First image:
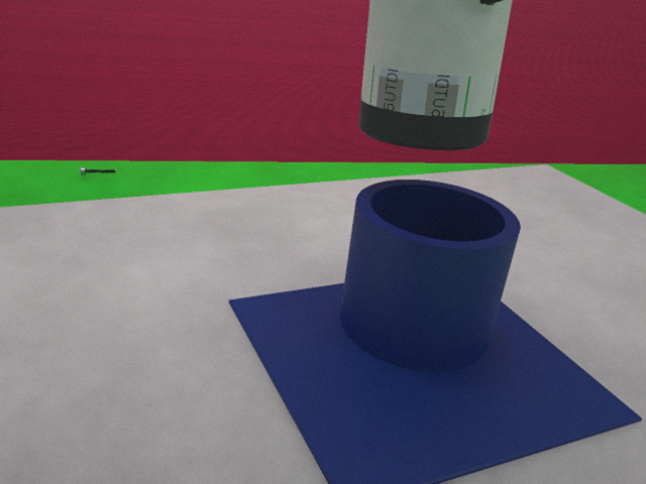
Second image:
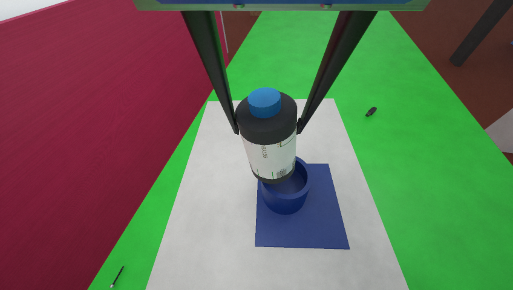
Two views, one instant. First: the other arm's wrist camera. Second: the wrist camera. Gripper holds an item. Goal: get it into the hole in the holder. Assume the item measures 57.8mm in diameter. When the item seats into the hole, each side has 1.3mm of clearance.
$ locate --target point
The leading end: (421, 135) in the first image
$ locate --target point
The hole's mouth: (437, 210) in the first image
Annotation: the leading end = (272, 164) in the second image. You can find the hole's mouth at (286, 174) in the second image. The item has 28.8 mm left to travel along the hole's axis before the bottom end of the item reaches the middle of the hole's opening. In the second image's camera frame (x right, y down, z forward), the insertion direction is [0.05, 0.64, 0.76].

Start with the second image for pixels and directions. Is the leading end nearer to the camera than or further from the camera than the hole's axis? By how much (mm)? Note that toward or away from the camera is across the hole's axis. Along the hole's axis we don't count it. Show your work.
The second image: leading end at (272, 164), hole at (286, 174)
The first image: leading end at (421, 135), hole at (437, 210)
Let g be the gap along the axis, d the offset away from the second image's camera, and s the offset to the right in the second image
s ≈ -19.2 mm
In the second image it looks 9.9 mm out along the axis: 0.5 g + 0.86 d + 0.06 s = 9.9
In the first image it looks 32.1 mm out along the axis: 0.92 g + 0.2 d - 0.33 s = 32.1
Solving: g = 28.9 mm, d = -3.9 mm
Answer: Nearer, 3.9 mm
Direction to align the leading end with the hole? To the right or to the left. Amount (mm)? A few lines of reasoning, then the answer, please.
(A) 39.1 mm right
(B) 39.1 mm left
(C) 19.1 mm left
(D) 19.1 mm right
Leading end at (272, 164), hole at (286, 174)
Gap along the axis ≈ 28.8 mm
Pushed straight in, it lands at (272, 175)
Its miss has a component of 13.4 px to the left
Scale that way ≈ 0.7 px/mm
Offset = 13.4 / 0.7 = 19.1 mm
Answer: D
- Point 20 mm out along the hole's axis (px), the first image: (445, 168)
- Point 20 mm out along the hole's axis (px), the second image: (287, 167)
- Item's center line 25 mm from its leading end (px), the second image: (271, 153)
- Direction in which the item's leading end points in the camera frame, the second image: [0.13, 0.64, 0.75]
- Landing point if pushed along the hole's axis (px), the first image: (411, 193)
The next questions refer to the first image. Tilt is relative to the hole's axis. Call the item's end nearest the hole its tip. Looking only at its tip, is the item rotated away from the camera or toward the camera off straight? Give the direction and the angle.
Toward the camera, 4°
